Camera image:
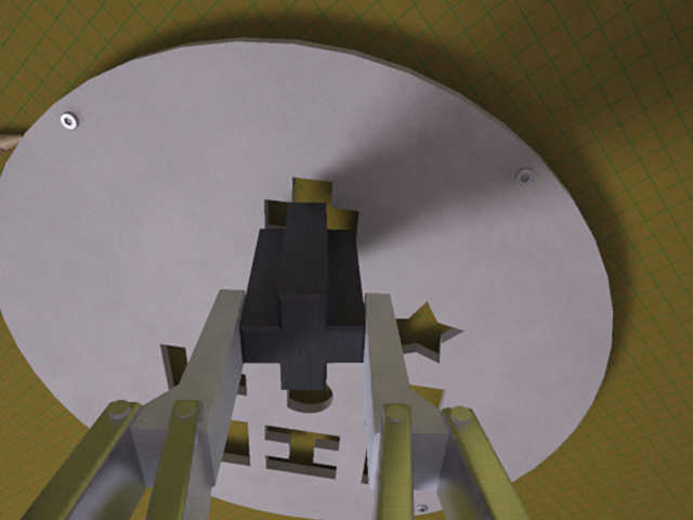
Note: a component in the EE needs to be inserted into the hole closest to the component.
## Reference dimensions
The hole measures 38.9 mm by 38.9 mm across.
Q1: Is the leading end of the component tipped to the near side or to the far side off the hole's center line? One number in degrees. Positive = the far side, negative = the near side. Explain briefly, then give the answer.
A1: Leading end at (307, 243)
50 mm back along its center line: (304, 320)
If it were straight, that would be at (279, 327)
The difference has a component of 12.8 px to the near side
At about 2.25 px/mm, that's 12.8 / 2.25 = 5.7 mm
Its tail end leans asin(5.7 / 50) = 7° that way, so its leading end points to the far side
=> 7
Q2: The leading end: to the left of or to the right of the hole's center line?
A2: right
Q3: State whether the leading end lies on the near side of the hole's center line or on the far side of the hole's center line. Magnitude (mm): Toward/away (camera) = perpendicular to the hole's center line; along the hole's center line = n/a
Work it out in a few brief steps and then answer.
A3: Leading end at (307, 243), hole at (310, 222)
Gap along the axis ≈ 9.5 mm
Pushed straight in, it lands at (311, 231)
Its miss has a component of 8.4 px to the far side
Scale that way ≈ 2.02 px/mm
Offset = 8.4 / 2.02 = 4.2 mm
=> far side, 4.2 mm
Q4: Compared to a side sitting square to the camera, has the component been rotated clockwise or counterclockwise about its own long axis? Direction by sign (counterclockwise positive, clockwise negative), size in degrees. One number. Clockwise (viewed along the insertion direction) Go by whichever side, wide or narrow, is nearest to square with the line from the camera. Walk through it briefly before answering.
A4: Across its leading end, its midline runs from (263, 243) to (351, 244)
Square to the camera, that would run from (263, 241) to (350, 245)
So it's rolled about 2° counterclockwise
=> 2
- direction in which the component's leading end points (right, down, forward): [-0.05, -0.53, 0.85]
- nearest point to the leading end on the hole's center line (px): (306, 234)
